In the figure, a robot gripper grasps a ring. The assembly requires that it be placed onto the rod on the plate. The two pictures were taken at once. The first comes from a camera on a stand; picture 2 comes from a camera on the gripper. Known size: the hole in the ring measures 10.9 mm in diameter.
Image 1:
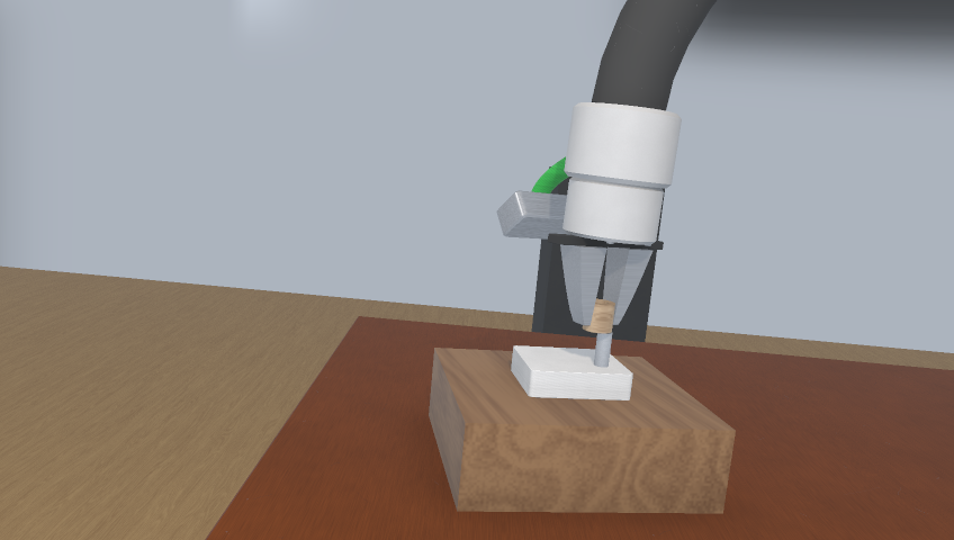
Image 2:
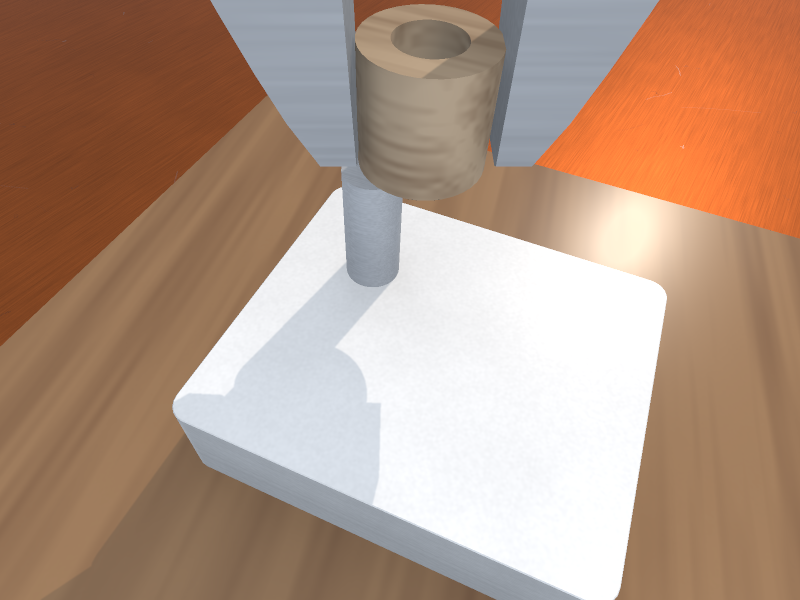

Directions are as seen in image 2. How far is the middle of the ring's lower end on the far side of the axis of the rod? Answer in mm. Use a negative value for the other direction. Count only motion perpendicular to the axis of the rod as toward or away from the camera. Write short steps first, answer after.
Image 2: lower end at (421, 159), rod at (372, 169)
Image 1: lower end at (597, 329), rod at (605, 332)
Let g be the gap along the axis, d the offset away from image 2's camera, and s the offset to the right in image 2
s ≈ 7.9 mm
In image 2 it looks 1.6 mm out along the axis: 0.78 g + 0.62 d - 0.03 s = 1.6
In image 1 it looks 0.7 mm out along the axis: 0.97 g - 0.17 d - 0.15 s = 0.7
Solving: g = 2.0 mm, d = 0.4 mm
=> +0.4
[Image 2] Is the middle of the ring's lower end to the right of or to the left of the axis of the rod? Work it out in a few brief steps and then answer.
Lower end at (421, 159), rod at (372, 169)
Gap along the axis ≈ 2.0 mm
Pushed straight on, it lands at (420, 169)
Its miss has a component of 47.8 px to the right
Scale that way ≈ 6.04 px/mm
Offset = 47.8 / 6.04 = 7.9 mm
=> Right
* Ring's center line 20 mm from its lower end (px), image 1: (600, 302)
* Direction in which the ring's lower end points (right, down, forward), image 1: [-0.09, 0.98, 0.17]
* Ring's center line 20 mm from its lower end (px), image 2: (430, 39)
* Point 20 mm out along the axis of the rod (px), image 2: (372, 52)
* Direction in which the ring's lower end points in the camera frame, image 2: [-0.04, 0.62, 0.78]
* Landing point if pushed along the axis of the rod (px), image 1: (596, 332)
